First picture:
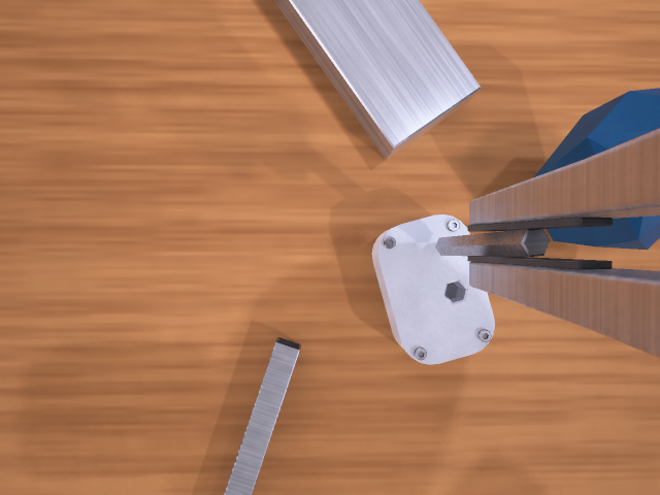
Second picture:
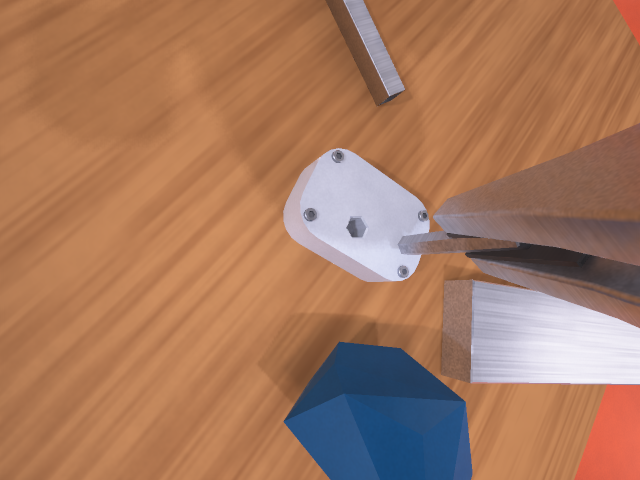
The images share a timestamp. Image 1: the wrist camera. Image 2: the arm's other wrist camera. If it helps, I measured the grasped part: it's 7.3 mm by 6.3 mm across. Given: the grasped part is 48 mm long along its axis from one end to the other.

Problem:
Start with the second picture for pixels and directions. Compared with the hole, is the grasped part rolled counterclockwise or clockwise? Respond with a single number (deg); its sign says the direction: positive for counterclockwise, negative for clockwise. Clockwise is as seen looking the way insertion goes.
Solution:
-9
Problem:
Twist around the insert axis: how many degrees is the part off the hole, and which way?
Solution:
9°, clockwise
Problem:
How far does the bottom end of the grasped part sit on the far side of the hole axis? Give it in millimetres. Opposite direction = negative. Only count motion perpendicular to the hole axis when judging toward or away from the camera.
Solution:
14.3
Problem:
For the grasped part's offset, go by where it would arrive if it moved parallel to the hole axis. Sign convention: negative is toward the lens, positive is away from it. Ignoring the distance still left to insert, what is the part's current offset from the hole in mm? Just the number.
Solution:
14.3
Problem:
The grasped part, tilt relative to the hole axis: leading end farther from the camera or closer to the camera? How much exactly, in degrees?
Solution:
Farther, 5°
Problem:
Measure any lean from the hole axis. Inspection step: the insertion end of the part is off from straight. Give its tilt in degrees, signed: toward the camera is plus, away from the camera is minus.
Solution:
-5°
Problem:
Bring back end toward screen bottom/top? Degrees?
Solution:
Toward screen top, 2°
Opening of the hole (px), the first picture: (456, 291)
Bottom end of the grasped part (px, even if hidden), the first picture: (444, 246)
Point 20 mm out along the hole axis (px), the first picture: (479, 297)
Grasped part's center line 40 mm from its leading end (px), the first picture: (513, 243)
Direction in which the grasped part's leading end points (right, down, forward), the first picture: [-0.12, 0.01, 0.99]
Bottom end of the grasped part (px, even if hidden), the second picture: (405, 245)
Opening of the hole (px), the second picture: (357, 227)
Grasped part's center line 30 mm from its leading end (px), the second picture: (467, 240)
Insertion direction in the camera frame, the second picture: [-0.42, 0.12, 0.90]
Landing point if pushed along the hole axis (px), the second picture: (395, 247)
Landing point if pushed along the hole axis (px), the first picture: (439, 246)
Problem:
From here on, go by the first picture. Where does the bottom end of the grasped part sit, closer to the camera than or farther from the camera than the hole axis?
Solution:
Closer
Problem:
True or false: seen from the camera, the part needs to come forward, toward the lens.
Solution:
False
